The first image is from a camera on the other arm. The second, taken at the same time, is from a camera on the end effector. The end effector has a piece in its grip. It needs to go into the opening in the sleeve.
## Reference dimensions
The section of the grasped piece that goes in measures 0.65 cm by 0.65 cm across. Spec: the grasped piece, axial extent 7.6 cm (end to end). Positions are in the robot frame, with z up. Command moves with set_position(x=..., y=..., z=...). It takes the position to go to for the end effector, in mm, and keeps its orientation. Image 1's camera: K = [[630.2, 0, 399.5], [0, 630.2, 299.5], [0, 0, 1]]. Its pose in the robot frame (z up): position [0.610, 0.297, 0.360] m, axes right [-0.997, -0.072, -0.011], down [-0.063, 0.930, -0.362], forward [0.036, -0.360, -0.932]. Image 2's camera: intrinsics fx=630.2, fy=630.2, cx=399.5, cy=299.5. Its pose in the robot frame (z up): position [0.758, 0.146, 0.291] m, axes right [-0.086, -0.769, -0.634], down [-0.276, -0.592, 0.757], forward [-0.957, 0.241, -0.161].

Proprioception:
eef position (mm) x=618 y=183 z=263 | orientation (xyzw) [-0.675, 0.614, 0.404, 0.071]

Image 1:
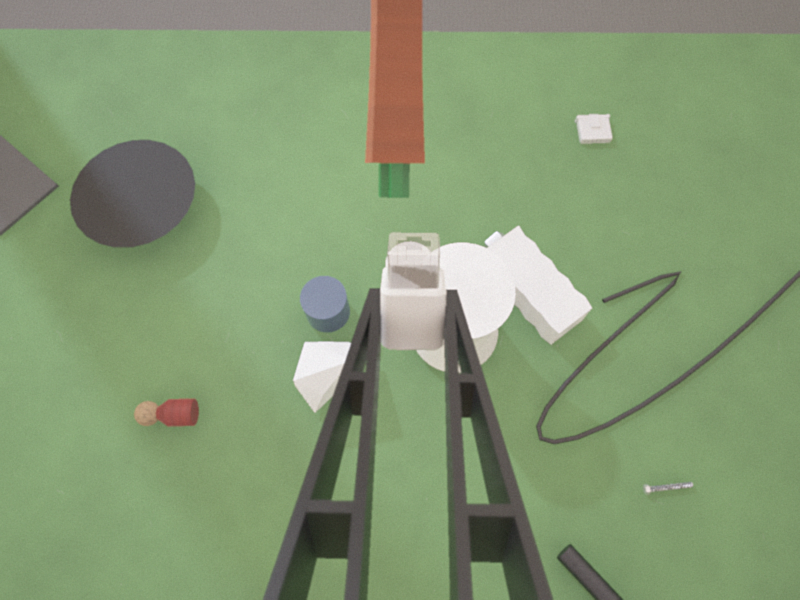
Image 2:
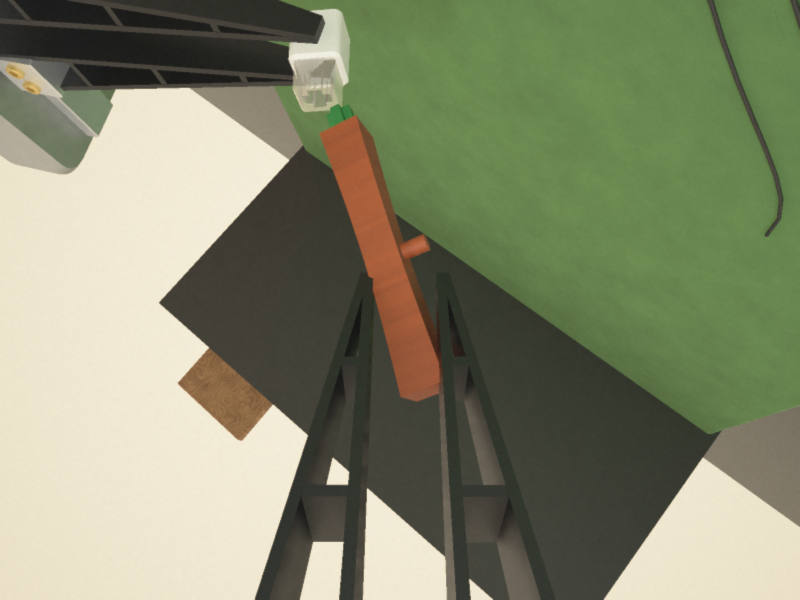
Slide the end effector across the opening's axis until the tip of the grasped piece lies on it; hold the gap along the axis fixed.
set_position(x=613, y=188, z=268)
